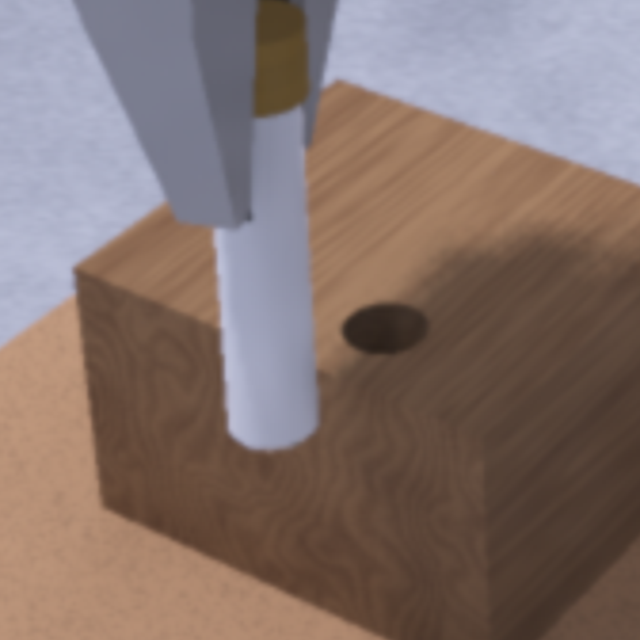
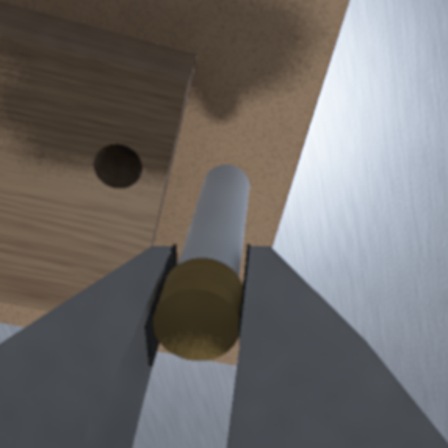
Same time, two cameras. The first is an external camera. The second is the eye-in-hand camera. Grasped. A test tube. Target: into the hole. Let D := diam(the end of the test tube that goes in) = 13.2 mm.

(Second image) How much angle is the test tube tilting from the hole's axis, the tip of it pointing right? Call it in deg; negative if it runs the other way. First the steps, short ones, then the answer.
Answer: Tip at [226, 184]
50 mm back along its center line: [207, 278]
If it were straight, that would be at [225, 273]
The difference has a component of 16.2 px left
At about 4.81 px/mm, that's 16.2 / 4.81 = 3.4 mm
Its rear end leans asin(3.4 / 50) = 4° that way, so its tip points right
=> 4
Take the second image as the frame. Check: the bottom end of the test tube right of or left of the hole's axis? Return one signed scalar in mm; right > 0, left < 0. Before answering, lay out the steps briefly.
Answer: Tip at [226, 184], hole at [118, 166]
Gap along the axis ≈ 2.4 mm
Pushed straight in, it lands at [226, 181]
Its miss has a component of 109.0 px right
Scale that way ≈ 3.53 px/mm
Offset = 109.0 / 3.53 = 30.9 mm
=> 30.9
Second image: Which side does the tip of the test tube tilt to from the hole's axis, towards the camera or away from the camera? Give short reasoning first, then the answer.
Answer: Tip at [226, 184]
50 mm back along its center line: [207, 278]
If it were straight, that would be at [225, 273]
The difference has a component of 8.9 px away from the camera
At about 4.26 px/mm, that's 8.9 / 4.26 = 2.1 mm
Its rear end leans asin(2.1 / 50) = 2° that way, so its tip points towards the camera
=> Towards
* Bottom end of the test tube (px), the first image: [274, 427]
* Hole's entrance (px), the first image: [385, 328]
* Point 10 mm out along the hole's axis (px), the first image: [382, 275]
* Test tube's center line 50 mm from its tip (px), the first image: [255, 126]
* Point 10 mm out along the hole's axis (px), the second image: [111, 179]
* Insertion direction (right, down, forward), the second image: [-0.07, -0.37, 0.93]
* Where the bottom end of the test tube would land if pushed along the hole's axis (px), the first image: [275, 440]
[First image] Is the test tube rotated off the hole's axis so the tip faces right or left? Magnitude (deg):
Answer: Left, 1°
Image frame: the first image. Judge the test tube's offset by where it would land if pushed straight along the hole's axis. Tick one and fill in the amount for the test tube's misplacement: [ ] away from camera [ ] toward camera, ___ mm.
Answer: Toward camera, 25.6 mm
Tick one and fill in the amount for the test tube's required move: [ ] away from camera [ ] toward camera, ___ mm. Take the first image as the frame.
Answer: Away from camera, 25.6 mm
